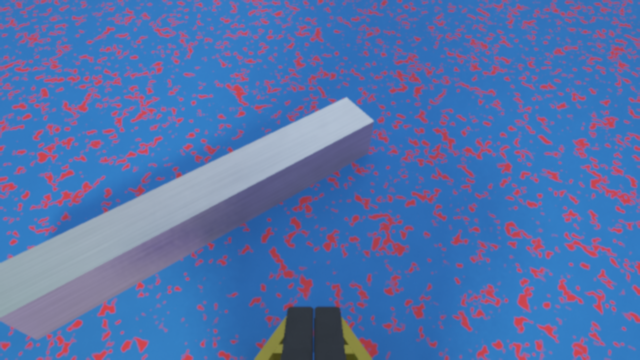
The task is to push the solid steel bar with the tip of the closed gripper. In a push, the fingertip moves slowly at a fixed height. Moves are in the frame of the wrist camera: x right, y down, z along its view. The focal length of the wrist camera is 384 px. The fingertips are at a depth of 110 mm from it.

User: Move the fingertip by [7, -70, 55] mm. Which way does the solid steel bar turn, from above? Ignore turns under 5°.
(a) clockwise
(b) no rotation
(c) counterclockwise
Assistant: c
